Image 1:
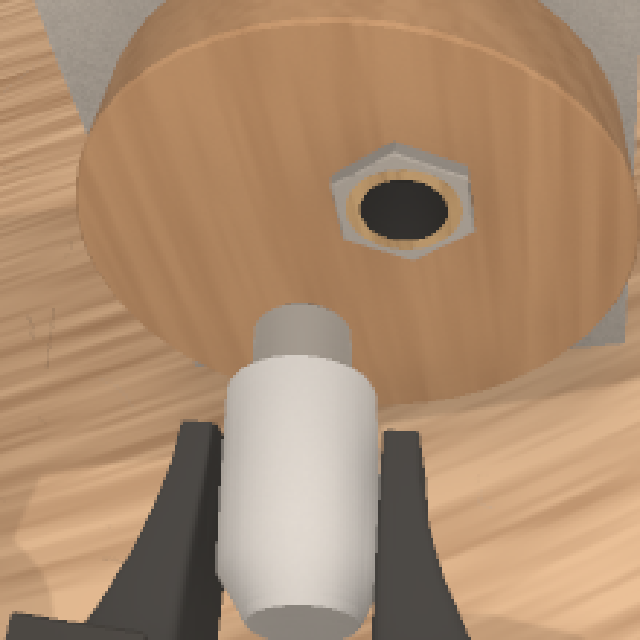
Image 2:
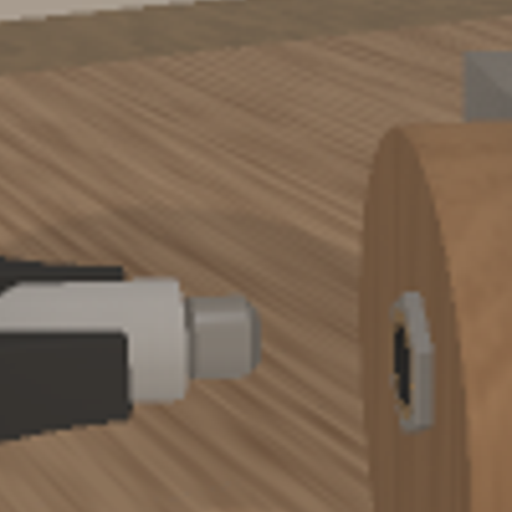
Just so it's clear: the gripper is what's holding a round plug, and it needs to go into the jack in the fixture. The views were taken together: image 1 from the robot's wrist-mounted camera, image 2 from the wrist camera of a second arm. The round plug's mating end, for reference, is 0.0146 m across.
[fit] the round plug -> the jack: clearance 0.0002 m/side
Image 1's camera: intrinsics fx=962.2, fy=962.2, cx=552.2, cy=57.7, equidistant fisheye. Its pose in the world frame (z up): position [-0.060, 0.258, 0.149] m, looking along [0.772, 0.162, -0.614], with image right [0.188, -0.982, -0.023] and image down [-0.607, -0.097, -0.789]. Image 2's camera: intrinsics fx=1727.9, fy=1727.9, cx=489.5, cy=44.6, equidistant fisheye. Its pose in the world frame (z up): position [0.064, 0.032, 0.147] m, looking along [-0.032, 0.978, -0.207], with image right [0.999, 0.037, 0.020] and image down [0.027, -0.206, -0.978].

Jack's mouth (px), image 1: (403, 211)
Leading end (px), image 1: (303, 323)
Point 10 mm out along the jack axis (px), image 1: (402, 256)
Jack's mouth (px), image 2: (402, 364)
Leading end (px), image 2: (256, 335)
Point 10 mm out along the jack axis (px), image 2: (344, 368)
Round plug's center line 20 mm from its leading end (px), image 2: (144, 341)
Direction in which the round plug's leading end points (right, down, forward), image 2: [0.95, -0.02, 0.31]
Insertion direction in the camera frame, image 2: [0.97, -0.03, 0.24]
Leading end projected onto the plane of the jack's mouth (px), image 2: (386, 327)
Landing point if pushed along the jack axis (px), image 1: (315, 212)
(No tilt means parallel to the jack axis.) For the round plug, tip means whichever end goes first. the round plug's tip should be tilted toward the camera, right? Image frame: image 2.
yes
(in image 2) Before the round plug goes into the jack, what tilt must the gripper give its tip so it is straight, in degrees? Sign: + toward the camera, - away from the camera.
+4°
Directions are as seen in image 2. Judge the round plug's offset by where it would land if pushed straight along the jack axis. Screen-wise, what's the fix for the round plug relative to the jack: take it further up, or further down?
Take it further down on the screen.
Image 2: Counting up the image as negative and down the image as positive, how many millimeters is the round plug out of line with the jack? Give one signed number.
-7 mm
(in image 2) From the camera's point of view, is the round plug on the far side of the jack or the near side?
The far side
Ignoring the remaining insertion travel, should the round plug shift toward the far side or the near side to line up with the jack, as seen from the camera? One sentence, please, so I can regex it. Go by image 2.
It should shift toward the near side.
